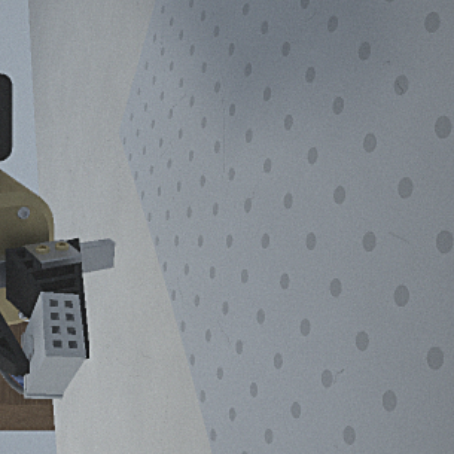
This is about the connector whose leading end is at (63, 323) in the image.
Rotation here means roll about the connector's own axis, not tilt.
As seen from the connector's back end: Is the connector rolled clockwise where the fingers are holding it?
no

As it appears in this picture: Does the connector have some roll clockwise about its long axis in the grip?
yes
